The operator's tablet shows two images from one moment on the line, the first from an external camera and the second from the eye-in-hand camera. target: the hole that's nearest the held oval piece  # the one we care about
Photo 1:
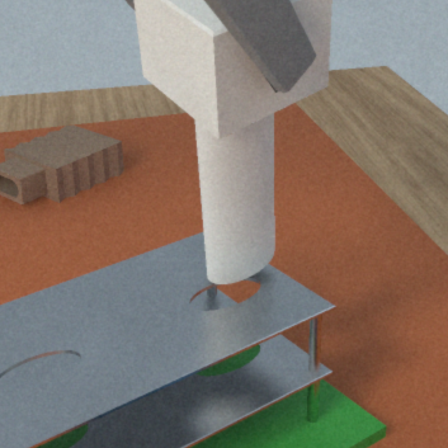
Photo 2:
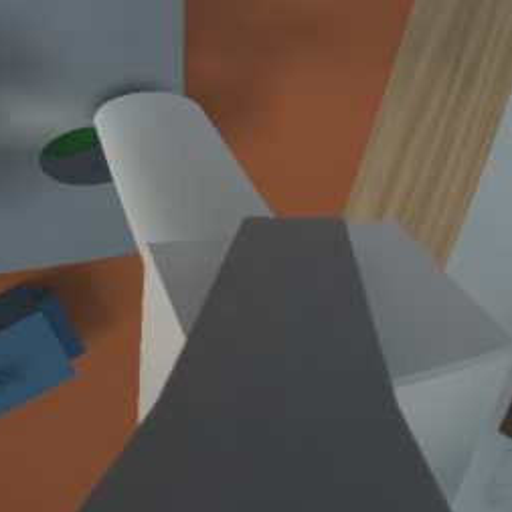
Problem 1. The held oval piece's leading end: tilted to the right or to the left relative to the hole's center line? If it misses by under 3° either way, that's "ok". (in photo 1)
ok

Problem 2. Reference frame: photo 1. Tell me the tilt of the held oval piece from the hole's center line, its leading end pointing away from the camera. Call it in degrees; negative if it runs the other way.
17

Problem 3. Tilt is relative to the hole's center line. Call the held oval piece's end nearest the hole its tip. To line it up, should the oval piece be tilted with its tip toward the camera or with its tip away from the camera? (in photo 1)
Tilt it 17° with its tip toward the camera.

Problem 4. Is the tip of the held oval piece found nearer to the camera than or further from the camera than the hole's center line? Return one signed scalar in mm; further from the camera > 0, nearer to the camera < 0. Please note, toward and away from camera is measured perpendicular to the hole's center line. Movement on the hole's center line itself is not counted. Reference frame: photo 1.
18.8

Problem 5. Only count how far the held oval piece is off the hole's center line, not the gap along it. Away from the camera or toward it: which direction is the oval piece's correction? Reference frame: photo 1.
Toward the camera.

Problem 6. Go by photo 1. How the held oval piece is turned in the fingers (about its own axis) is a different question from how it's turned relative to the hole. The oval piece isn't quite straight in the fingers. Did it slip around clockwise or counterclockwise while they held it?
It slipped around clockwise, 4 degrees.
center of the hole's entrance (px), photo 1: (225, 293)
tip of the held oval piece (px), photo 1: (241, 262)
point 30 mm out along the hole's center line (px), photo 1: (224, 230)
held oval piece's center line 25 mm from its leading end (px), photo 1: (239, 221)
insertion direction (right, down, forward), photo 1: [0.03, 0.91, 0.42]
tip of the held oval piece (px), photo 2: (150, 118)
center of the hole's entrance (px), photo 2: (94, 155)
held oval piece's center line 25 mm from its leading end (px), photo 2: (170, 159)
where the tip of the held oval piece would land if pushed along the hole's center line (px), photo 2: (145, 116)
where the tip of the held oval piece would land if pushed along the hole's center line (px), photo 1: (241, 270)
